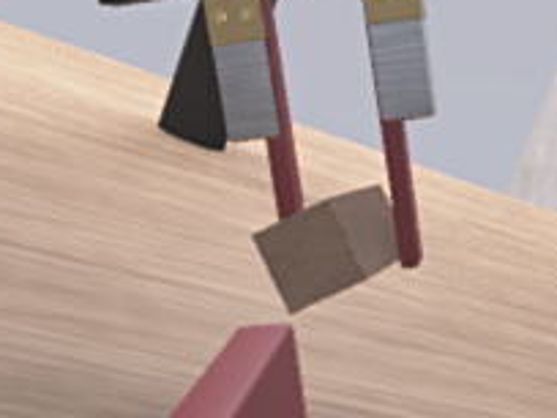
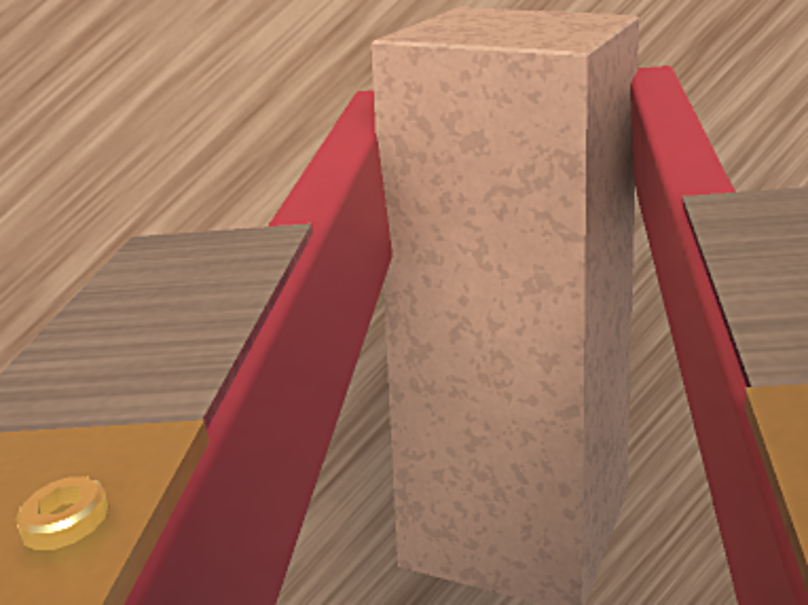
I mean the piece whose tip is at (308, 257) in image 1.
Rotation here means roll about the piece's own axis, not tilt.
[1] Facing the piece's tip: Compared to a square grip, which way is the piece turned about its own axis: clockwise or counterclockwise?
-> counterclockwise
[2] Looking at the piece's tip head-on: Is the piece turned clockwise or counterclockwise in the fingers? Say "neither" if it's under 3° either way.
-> counterclockwise
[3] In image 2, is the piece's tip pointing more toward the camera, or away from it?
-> away
